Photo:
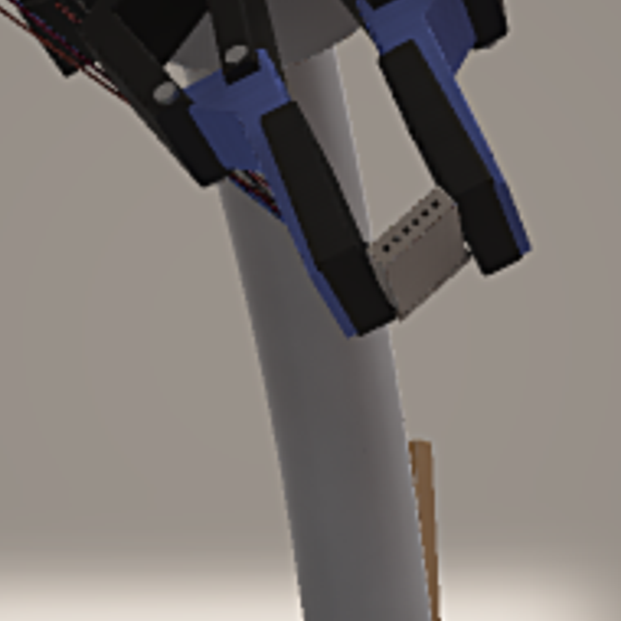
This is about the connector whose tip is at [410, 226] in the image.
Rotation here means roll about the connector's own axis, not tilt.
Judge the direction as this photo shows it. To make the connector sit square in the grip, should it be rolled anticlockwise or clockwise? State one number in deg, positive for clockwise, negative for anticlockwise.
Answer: 18.6
